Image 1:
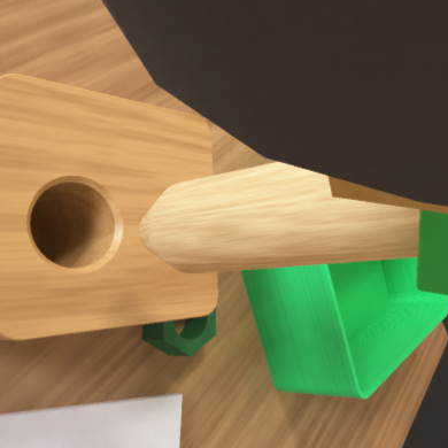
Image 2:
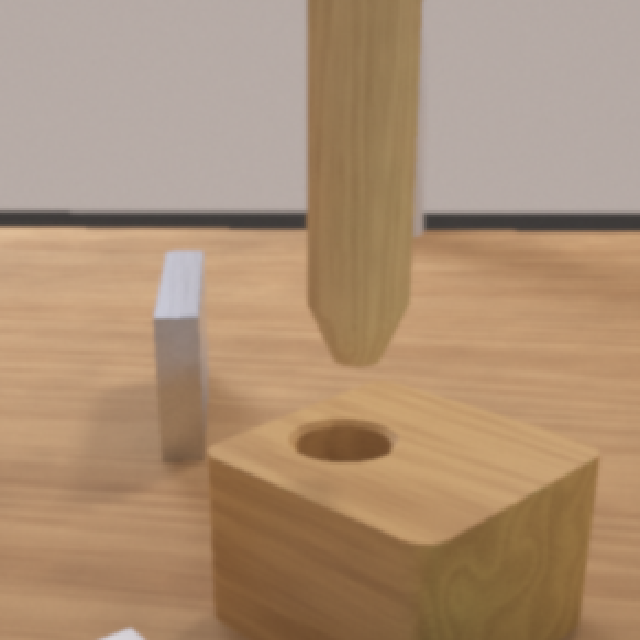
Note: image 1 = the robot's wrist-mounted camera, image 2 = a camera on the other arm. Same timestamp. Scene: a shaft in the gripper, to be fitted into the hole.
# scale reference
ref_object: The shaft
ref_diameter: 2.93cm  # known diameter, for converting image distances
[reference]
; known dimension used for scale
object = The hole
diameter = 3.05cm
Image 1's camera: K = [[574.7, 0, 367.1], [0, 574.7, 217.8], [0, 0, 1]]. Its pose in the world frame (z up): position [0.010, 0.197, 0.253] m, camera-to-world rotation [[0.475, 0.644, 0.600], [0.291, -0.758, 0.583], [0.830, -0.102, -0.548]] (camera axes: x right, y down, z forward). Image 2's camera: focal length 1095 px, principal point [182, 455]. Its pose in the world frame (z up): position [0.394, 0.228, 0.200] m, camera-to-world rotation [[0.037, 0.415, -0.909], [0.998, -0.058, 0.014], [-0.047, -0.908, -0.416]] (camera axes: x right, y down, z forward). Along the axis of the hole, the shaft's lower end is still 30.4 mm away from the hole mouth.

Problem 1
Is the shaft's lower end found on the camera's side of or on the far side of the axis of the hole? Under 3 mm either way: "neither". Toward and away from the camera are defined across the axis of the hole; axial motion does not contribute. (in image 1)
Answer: far side
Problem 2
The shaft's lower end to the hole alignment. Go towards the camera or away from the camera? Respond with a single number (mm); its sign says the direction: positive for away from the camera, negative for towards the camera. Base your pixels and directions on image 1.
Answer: -8.5
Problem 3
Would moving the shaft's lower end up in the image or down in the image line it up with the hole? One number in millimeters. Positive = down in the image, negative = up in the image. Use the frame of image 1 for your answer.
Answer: -6.8
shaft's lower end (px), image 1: [157, 232]
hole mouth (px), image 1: [78, 224]
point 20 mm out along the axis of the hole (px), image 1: [111, 218]
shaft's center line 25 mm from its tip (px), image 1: [208, 225]
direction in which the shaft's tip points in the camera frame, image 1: [-0.83, 0.10, 0.55]
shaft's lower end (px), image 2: [356, 358]
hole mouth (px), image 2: [343, 439]
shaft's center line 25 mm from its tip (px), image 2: [358, 275]
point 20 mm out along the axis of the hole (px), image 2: [344, 379]
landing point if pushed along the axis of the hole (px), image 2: [354, 453]
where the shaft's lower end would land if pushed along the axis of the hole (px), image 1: [104, 239]
